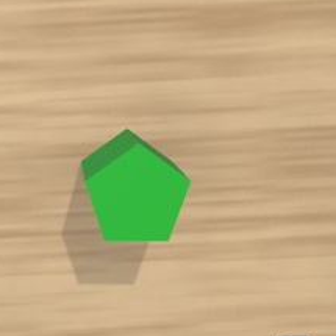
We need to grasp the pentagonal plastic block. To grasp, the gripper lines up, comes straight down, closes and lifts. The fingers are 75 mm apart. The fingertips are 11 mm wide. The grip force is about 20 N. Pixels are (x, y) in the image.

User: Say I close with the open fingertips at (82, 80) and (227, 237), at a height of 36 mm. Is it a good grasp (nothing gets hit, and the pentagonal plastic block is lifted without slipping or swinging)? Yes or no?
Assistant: Yes
